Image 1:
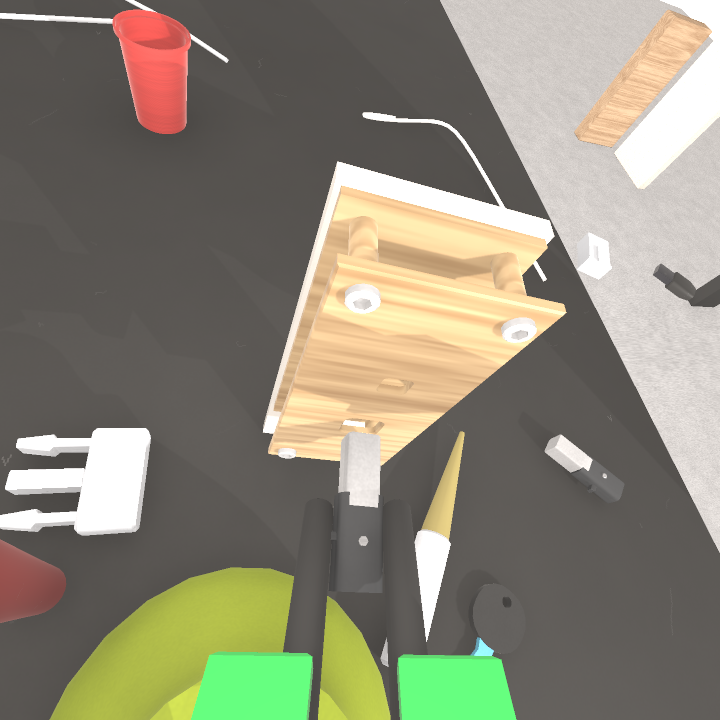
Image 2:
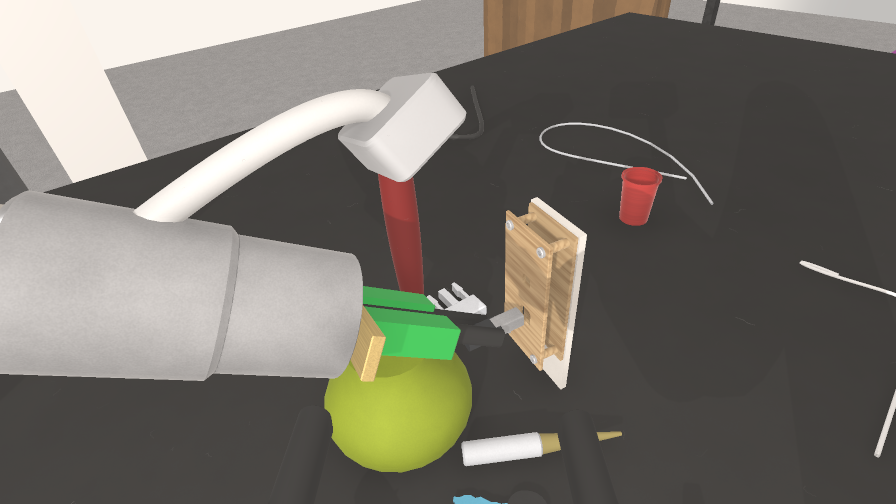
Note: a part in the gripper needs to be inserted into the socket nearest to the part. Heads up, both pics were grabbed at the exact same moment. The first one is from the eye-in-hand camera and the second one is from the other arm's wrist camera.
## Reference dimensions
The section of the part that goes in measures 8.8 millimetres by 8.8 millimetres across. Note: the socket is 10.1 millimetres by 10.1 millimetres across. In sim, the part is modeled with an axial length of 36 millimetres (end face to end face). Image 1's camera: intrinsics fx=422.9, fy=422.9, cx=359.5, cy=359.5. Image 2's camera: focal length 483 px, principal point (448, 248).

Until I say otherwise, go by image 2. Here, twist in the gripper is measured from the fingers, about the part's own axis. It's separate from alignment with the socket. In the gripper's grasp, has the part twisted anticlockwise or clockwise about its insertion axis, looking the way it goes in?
Clockwise
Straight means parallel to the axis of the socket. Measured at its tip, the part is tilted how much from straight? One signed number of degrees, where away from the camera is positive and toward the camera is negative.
-2°
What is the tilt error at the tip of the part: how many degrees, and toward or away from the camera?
2° toward the camera
